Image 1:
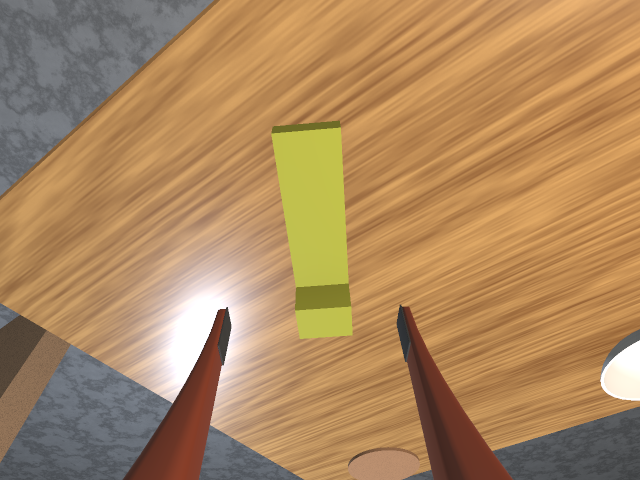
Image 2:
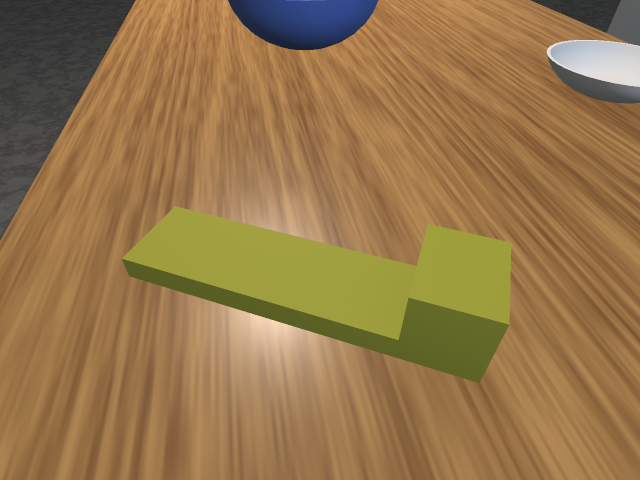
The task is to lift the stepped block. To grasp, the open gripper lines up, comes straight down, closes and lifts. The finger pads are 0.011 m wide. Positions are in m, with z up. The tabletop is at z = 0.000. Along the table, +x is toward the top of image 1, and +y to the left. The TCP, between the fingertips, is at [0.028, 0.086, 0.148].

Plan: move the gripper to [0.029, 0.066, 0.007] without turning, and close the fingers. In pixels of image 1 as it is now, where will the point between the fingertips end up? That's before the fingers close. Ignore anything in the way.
[343, 152]

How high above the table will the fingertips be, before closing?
0.007 m

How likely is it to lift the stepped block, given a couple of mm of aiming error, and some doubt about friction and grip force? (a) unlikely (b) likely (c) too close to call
a

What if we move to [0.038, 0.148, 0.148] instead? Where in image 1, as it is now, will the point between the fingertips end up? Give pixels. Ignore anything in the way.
[142, 299]

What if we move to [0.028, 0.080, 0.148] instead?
[331, 315]

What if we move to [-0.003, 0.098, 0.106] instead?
[290, 295]

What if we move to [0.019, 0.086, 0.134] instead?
[314, 305]

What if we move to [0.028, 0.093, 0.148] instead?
[297, 315]

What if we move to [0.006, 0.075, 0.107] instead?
[336, 282]

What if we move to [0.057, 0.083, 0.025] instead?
[317, 120]

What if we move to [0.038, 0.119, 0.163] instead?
[213, 329]
